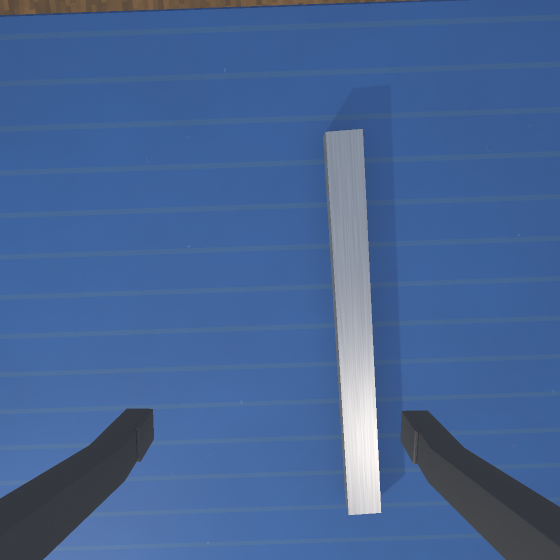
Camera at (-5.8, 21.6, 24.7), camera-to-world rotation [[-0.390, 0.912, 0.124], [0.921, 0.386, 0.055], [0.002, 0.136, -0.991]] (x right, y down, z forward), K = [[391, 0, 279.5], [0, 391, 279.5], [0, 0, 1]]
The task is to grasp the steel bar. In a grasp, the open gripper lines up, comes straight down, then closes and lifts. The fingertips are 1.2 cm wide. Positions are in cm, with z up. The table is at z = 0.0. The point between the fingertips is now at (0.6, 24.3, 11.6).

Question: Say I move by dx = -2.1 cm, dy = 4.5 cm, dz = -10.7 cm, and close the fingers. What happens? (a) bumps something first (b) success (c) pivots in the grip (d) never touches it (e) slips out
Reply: b

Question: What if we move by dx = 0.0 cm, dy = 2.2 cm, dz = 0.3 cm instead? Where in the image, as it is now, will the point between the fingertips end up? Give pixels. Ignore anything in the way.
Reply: (334, 451)
